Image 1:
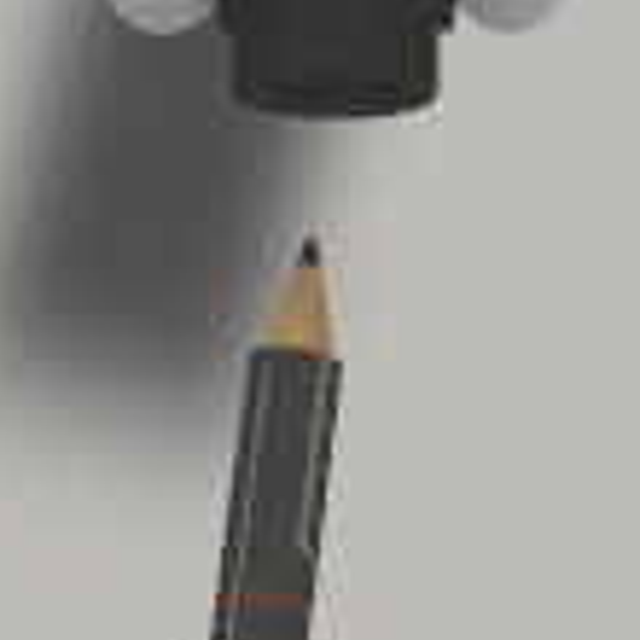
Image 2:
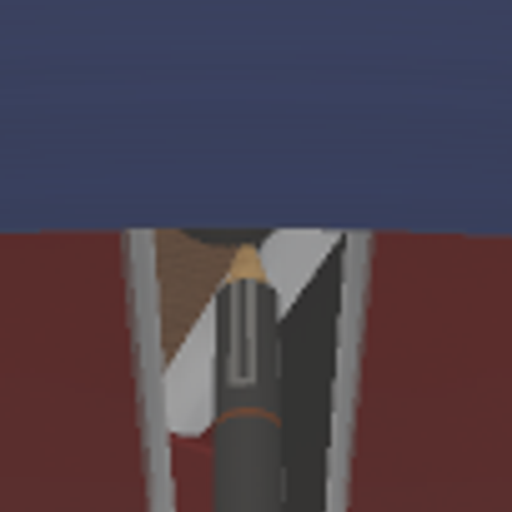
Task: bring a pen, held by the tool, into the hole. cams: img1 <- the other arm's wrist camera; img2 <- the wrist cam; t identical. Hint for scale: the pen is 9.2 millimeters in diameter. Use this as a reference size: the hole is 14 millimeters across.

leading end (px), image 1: [311, 239]
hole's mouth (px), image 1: [334, 96]
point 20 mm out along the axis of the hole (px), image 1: [332, 295]
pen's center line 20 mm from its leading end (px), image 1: [286, 431]
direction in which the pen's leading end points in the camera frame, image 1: [0.12, -0.92, 0.38]
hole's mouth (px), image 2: [228, 195]
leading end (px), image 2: [247, 236]
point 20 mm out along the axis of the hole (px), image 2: [225, 265]
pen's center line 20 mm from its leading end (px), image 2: [247, 336]
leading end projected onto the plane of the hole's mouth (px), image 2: [247, 189]
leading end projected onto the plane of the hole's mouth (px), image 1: [313, 102]
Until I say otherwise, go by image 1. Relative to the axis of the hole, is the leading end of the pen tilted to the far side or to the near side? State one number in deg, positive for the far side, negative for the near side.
11
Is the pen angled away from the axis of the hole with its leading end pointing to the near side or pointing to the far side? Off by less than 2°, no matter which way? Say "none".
far side
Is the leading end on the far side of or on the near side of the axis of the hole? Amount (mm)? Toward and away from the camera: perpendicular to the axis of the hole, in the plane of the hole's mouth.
2.5 mm to the far side
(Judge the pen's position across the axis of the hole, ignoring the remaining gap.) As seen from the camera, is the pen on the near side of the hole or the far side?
far
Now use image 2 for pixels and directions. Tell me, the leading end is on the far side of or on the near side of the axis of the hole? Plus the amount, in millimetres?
1.4 mm to the near side
